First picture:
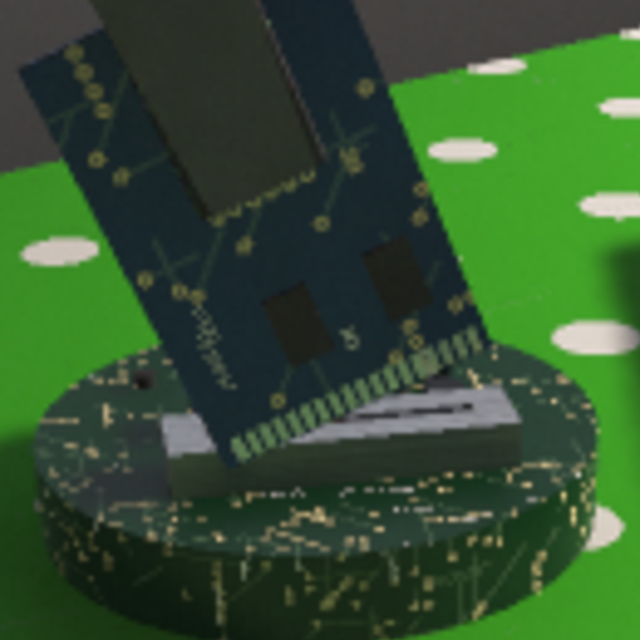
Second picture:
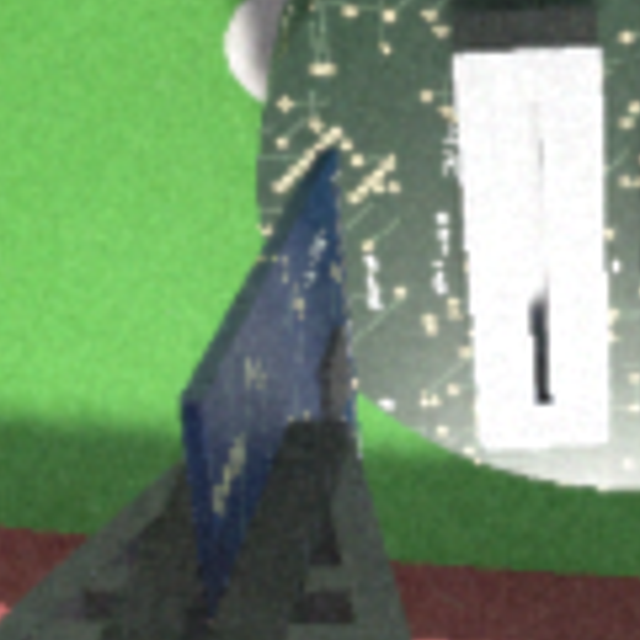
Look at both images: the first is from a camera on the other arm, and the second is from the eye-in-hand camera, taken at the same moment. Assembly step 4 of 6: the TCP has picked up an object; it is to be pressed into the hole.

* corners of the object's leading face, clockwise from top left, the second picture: (320, 146), (337, 145), (368, 527), (352, 527)
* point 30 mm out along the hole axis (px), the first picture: (333, 215)
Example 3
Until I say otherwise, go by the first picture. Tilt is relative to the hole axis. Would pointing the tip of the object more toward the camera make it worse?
No
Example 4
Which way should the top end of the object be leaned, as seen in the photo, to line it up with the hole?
Right
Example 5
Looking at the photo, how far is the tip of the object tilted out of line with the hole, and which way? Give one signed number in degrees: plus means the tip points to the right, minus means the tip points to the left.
21°
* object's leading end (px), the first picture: (358, 406)
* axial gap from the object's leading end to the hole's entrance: 10.0 mm
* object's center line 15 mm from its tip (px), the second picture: (321, 407)
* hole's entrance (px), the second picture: (536, 266)
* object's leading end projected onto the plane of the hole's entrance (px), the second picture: (348, 276)
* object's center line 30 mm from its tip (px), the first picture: (267, 212)
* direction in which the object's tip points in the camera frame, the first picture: [0.39, 0.71, 0.58]
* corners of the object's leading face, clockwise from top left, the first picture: (226, 464), (490, 342), (493, 347), (228, 470)
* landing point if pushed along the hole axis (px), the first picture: (360, 474)
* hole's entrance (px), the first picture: (339, 419)
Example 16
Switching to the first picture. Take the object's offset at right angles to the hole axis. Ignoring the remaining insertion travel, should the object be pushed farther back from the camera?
Yes.
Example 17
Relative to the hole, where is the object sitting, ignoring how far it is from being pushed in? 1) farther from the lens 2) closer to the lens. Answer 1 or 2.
2
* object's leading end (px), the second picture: (344, 344)
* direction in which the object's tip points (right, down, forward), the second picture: [0.00, -0.32, 0.95]
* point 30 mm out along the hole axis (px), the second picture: (551, 492)
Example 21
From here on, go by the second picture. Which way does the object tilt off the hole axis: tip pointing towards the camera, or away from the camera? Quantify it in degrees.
away, 21 degrees
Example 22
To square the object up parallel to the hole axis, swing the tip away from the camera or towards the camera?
towards
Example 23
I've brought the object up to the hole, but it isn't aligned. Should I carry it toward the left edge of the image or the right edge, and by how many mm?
The right edge, 18.6 mm
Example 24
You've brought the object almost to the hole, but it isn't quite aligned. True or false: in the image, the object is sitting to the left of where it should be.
True
